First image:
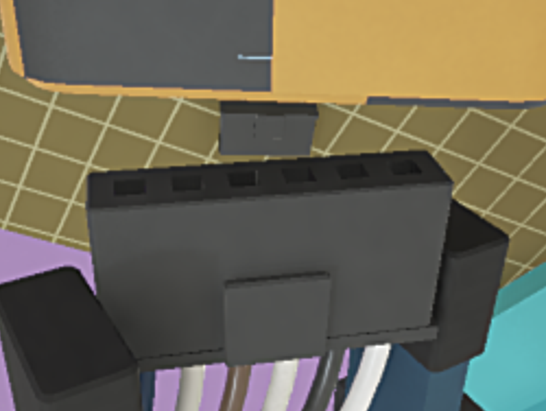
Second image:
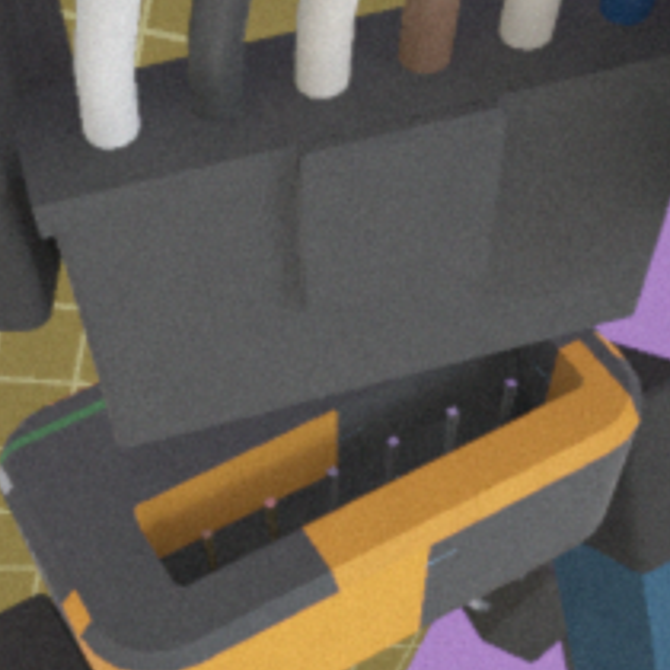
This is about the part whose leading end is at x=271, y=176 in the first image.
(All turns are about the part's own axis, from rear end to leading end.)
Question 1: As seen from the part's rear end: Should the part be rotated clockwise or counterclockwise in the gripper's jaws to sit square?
clockwise

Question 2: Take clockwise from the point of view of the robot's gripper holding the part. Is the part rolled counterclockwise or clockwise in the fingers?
counterclockwise

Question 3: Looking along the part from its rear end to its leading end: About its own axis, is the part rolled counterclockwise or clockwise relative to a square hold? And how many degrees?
counterclockwise, 19.0°

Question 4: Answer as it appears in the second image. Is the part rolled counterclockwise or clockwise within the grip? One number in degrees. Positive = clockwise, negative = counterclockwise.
-19.0

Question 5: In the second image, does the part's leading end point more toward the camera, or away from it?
away
